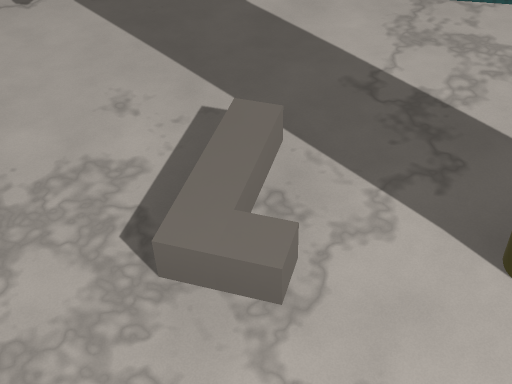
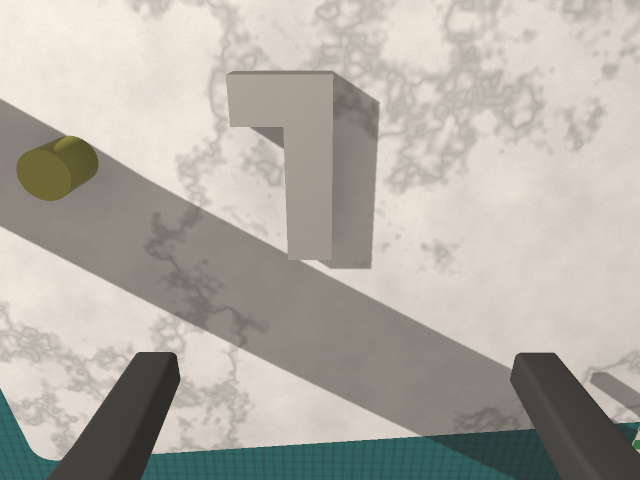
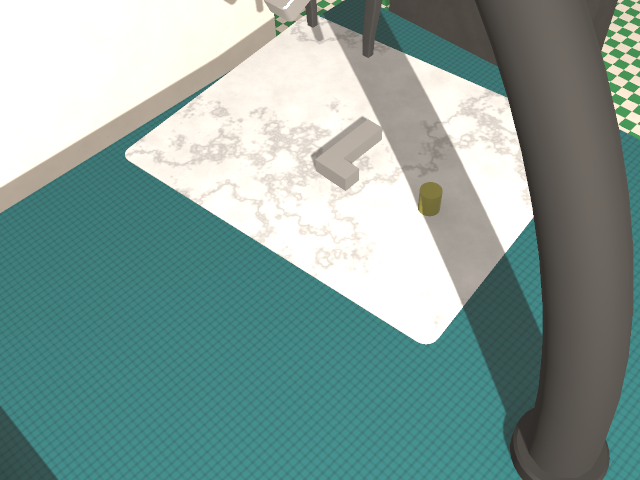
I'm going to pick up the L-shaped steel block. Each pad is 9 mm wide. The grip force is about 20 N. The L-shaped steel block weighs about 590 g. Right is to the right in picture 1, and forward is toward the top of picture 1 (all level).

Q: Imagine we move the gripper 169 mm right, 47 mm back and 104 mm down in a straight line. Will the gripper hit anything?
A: No.
